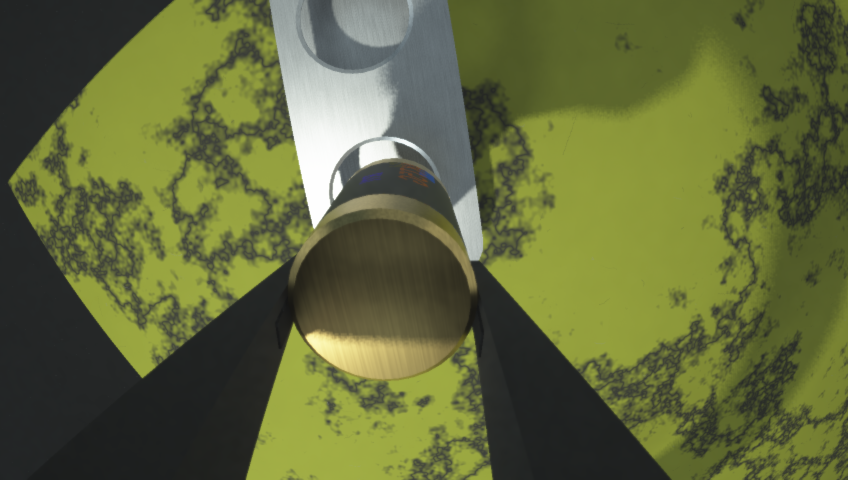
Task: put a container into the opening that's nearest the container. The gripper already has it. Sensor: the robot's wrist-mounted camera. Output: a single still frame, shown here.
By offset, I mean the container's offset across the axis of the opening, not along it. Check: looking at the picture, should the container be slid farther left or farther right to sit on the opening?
Farther left
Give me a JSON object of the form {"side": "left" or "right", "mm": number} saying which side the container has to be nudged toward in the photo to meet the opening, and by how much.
{"side": "left", "mm": 6}
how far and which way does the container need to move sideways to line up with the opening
6 mm left
